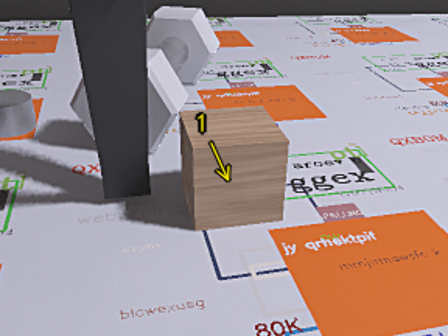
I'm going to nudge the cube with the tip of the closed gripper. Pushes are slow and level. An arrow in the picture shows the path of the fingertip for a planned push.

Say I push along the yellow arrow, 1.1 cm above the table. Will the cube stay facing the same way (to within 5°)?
Yes.
